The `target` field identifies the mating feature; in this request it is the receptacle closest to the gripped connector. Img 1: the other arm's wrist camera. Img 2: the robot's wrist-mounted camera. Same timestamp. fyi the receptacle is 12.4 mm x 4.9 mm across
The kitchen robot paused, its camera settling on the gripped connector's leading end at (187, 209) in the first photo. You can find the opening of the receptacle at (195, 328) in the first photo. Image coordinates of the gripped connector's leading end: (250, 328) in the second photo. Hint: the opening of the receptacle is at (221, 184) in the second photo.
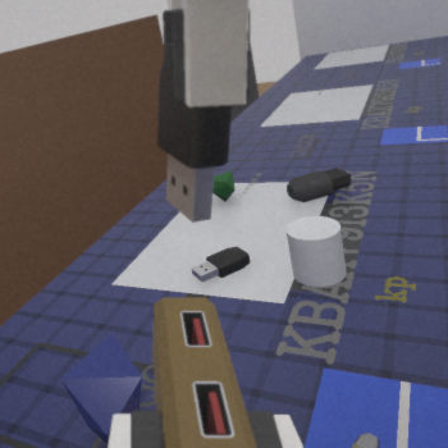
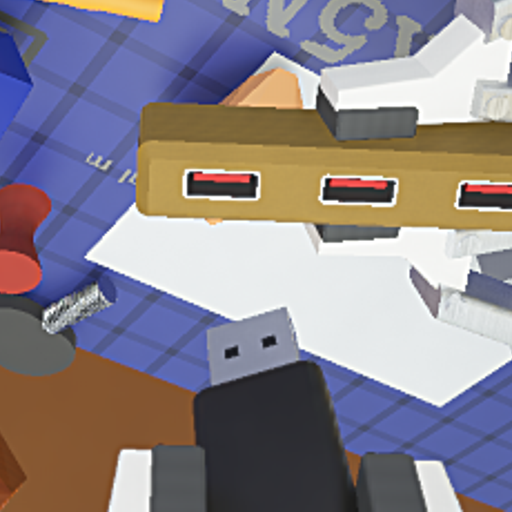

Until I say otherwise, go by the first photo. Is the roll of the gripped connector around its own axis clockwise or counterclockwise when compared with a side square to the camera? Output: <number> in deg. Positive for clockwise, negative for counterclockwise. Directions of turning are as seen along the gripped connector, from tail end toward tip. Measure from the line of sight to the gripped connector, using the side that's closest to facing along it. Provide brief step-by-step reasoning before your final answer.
Across its tip, its midline runs from (177, 211) to (197, 208)
Square to the camera, that would run from (176, 208) to (198, 210)
So it's rolled about 29° counterclockwise
Final answer: -29
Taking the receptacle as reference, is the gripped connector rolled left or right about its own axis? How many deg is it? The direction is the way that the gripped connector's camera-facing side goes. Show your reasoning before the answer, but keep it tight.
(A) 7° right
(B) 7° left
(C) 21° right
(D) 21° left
Across its tip, its midline runs from (177, 211) to (197, 208)
Matched to the receptacle, that would run from (176, 209) to (198, 209)
So it's rolled about 21° right
Final answer: C
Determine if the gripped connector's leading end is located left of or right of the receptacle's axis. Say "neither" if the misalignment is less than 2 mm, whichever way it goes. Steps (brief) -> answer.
Tip at (187, 209), receptacle at (195, 328)
Gap along the axis ≈ 30.2 mm
Pushed straight in, it lands at (181, 335)
Its miss has a component of 13.5 px left
Scale that way ≈ 4.45 px/mm
Offset = 13.5 / 4.45 = 3.0 mm
Final answer: Left
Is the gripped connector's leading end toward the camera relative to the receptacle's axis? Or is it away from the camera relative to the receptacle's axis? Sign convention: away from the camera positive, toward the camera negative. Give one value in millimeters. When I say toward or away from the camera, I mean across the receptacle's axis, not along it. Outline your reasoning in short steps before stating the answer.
The first photo: tip at (187, 209), receptacle at (195, 328)
The second photo: tip at (250, 328), receptacle at (221, 184)
Let g be the gap along the axis, d the offset away from the first photo's camera, and s the offset to the right in the first photo
s ≈ -3.0 mm
In the first photo it looks 22.9 mm out along the axis: 0.82 g + 0.57 d + 0.01 s = 22.9
In the second photo it looks 2.3 mm across the axis (right is positive): -0.96 d + 0.28 s = 2.3
Solving: g = 30.2 mm, d = -3.3 mm
Final answer: -3.3
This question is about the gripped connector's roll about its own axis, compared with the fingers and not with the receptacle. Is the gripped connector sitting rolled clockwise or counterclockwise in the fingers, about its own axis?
Counterclockwise
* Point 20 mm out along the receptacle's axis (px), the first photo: (199, 248)
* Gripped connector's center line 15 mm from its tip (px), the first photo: (191, 140)
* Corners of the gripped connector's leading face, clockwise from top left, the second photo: (205, 328), (286, 304), (295, 328), (214, 352)
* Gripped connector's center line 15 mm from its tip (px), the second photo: (264, 415)
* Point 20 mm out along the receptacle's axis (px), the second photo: (228, 260)
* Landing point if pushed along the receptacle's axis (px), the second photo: (236, 202)
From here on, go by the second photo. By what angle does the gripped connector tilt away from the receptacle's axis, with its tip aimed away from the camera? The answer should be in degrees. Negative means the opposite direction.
0
